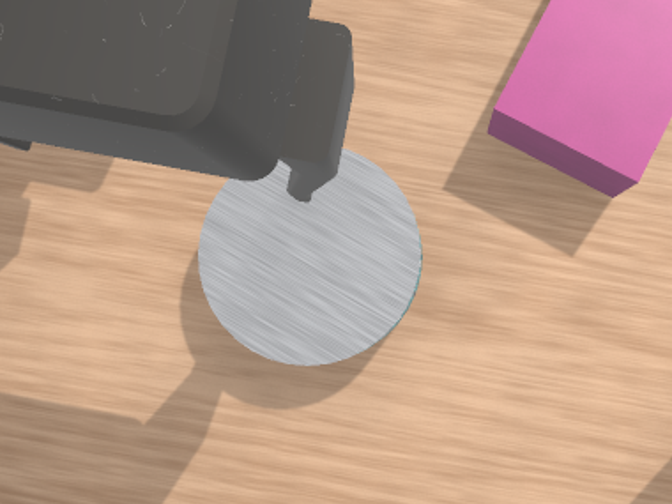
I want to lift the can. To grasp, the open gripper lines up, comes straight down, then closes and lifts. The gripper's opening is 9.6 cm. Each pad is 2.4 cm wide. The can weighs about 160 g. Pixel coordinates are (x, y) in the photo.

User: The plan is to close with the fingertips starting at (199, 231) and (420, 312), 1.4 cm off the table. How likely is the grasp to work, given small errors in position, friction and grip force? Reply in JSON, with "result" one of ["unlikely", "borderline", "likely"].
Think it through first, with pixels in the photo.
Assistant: Way in: clear.
The fingers overlap it by 2.1 cm from their tips.
Width at the pads: 8.4 cm
Once gripped, the pads press on it head-on.
Weight: about 160 g
Center of mass: (315, 255), 0.7 cm horizontally from the middle of where it's gripped
The pads can hold that.
Answer: {"result": "likely"}
